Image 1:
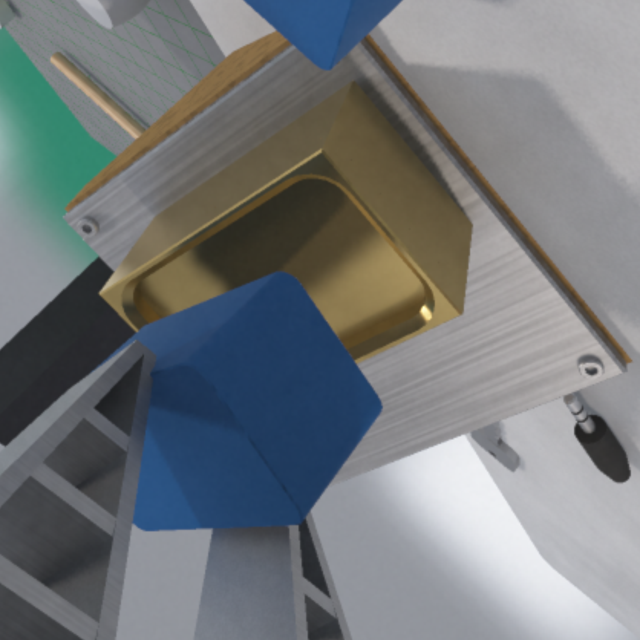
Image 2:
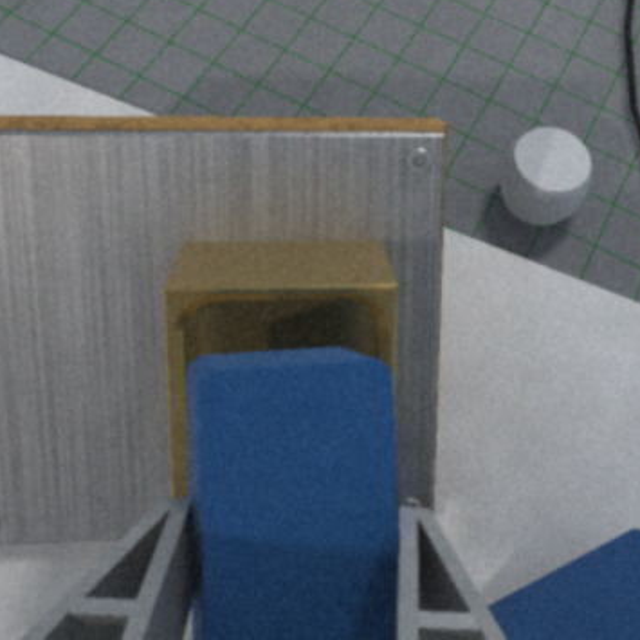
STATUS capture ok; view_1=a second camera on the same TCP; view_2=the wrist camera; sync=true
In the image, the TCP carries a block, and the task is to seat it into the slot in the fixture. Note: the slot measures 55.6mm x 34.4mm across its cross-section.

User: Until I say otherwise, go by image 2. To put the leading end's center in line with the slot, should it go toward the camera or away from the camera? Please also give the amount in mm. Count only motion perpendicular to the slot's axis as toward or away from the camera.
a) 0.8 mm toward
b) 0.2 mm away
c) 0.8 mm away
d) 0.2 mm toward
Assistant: a
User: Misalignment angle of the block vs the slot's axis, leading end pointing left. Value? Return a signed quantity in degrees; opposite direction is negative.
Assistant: 10
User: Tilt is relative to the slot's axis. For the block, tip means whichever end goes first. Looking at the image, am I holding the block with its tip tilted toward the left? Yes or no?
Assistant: Yes
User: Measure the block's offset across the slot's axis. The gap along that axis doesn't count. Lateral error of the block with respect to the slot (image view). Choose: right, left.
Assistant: Left
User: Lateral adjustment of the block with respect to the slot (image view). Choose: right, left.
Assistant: Right
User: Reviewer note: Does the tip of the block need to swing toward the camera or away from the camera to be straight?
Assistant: The tip needs to swing 17° toward the camera.
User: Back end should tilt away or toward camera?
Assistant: away
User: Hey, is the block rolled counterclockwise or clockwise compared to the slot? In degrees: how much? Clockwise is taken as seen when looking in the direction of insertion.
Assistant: 0°
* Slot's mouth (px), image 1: (268, 304)
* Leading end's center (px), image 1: (249, 365)
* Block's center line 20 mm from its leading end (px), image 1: (175, 444)
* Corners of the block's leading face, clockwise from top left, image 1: (137, 328), (289, 265), (391, 412), (218, 442)
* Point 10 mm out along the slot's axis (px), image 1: (253, 338)
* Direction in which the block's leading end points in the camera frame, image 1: [0.57, -0.44, 0.70]
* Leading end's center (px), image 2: (276, 501)
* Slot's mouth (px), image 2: (283, 448)
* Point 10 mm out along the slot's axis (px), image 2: (282, 476)
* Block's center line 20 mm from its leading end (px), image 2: (299, 534)
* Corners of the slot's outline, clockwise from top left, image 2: (181, 304), (380, 301), (375, 579), (190, 588)
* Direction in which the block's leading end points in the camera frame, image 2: [-0.29, 0.07, 0.96]
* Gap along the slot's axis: 16.5 mm
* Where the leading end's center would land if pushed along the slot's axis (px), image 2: (277, 452)
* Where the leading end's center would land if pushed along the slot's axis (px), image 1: (274, 306)
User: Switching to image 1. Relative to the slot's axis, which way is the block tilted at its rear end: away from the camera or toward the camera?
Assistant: Away
